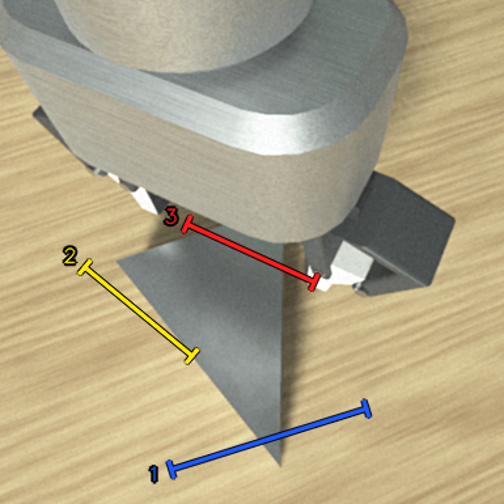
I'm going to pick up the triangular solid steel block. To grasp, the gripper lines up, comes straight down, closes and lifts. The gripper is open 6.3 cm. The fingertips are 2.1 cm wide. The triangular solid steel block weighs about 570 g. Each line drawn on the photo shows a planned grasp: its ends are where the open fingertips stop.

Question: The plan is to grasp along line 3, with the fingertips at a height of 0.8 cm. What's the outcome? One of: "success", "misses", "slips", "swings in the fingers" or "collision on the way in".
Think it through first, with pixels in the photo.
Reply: Open fingertips: [187, 224] and [314, 282]
Way in: clear.
The fingers overlap it by 1.4 cm from their tips.
They meet a corner or a slope.
That's too steep for friction to hold.
Answer: slips
